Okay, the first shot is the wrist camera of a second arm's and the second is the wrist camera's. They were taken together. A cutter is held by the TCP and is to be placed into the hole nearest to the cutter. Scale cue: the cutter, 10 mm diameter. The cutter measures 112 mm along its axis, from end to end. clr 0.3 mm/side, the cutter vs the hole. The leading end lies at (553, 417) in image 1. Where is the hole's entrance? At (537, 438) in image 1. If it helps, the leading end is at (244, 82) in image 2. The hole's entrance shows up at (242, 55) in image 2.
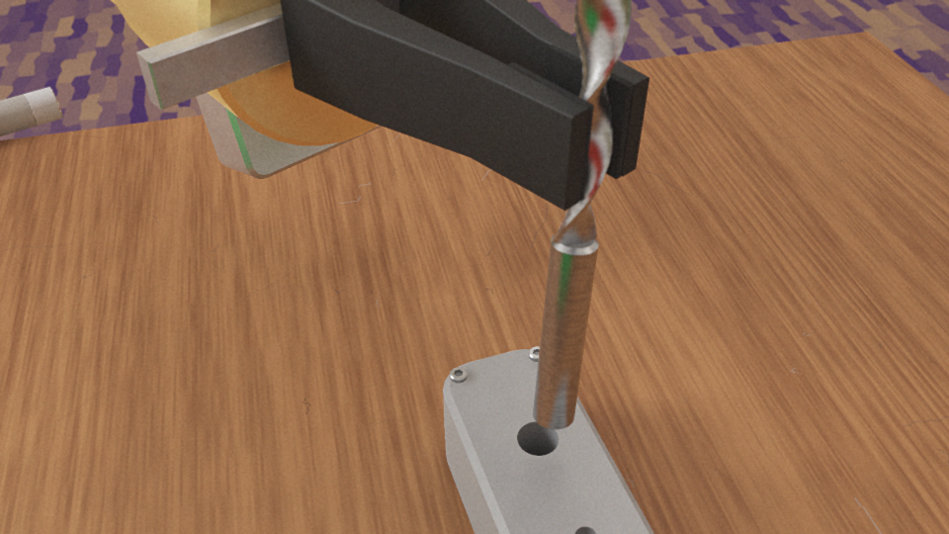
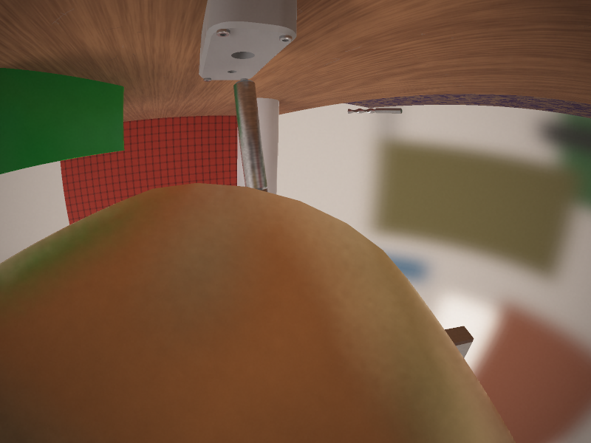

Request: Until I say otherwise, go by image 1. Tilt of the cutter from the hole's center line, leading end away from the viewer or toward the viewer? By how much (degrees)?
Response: Toward, 9°
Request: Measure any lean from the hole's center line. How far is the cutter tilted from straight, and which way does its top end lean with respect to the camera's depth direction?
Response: 9 degrees, top end away from the camera
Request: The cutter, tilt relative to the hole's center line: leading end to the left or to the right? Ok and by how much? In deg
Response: Left, 1°
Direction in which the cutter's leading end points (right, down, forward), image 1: [-0.04, 0.83, 0.55]
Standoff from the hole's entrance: 12.4 mm
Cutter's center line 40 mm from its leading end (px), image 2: (253, 166)
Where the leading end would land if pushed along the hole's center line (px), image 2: (244, 58)
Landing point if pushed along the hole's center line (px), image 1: (550, 449)
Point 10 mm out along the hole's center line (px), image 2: (242, 75)
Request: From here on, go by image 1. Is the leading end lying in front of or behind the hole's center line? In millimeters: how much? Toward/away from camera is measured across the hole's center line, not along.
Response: In front, 2.8 mm
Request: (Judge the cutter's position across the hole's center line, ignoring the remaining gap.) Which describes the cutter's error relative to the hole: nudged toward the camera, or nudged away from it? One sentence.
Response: It's nudged toward the camera.
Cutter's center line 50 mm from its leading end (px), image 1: (574, 240)
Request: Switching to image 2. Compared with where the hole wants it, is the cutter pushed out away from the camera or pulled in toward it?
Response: Pushed out
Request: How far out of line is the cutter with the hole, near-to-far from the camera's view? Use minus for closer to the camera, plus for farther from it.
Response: +4.3 mm
